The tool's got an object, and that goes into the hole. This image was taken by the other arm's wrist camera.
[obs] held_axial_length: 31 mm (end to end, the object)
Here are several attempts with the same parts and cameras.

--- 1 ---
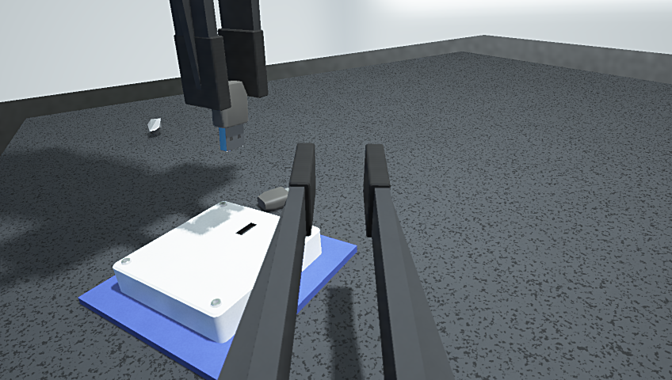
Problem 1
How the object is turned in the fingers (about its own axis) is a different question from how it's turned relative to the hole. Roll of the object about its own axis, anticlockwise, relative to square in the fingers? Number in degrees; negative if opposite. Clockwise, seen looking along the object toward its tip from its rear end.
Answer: 0

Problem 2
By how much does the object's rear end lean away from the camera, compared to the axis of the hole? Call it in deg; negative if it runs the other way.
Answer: 2

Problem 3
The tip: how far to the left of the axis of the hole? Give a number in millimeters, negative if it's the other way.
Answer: -0.2

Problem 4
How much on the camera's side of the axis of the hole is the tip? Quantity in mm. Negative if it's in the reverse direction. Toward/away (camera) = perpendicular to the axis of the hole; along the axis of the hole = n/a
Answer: 2.2

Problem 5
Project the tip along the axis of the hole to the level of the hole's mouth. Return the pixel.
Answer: (247, 230)

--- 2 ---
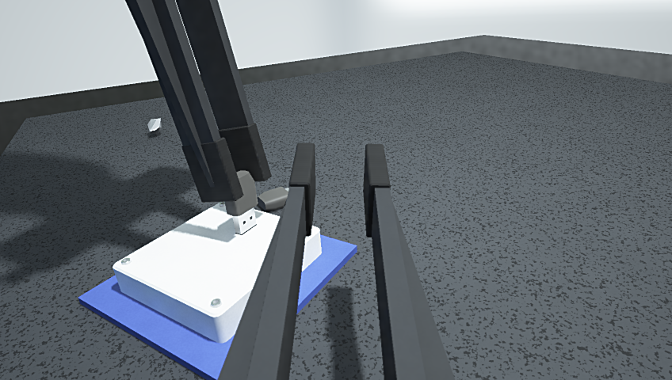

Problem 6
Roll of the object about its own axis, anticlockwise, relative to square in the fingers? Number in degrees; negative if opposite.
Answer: -7

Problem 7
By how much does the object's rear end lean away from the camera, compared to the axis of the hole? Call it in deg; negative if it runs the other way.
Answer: 0

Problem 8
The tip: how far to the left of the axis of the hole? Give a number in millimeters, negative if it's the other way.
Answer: 0.1

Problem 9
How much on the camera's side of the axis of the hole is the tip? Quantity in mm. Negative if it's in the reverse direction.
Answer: -0.2

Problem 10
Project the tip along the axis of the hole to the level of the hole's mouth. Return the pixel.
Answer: (246, 228)

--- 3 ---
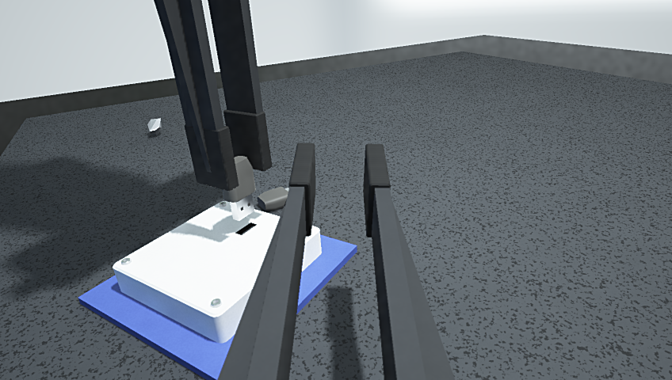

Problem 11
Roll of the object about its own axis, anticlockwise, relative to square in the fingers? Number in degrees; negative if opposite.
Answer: 0

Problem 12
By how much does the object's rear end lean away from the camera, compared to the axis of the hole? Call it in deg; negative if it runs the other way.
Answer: 0

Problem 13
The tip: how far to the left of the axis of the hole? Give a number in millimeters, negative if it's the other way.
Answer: 0.0

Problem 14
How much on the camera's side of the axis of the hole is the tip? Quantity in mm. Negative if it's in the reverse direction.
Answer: 0.0

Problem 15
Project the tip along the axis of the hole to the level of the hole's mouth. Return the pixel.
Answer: (246, 228)
